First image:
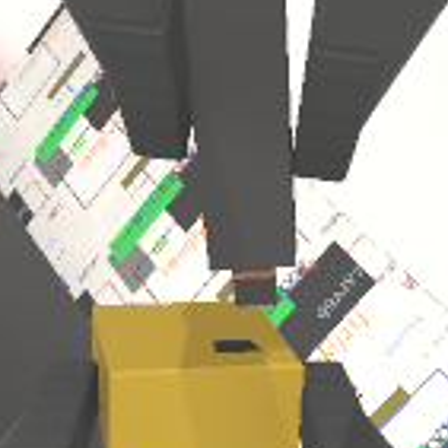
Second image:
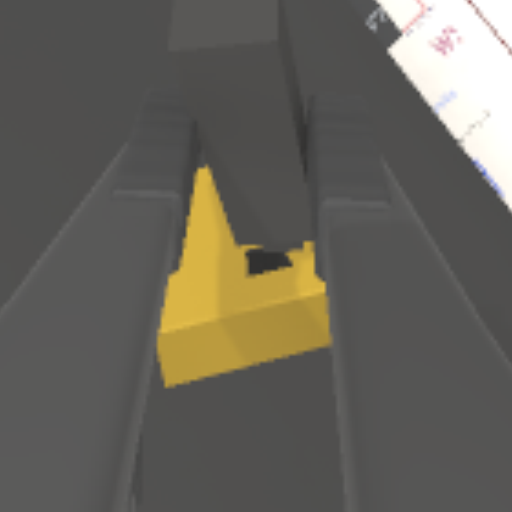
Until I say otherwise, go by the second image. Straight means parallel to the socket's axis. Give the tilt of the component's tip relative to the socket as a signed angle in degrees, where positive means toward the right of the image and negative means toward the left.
+7°
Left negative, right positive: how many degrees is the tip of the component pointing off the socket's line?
7°
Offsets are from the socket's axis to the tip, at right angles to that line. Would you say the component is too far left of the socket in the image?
No
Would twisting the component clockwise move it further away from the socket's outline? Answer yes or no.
Yes
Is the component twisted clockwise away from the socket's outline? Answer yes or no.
Yes
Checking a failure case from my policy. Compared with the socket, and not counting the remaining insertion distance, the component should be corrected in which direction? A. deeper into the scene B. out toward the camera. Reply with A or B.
A
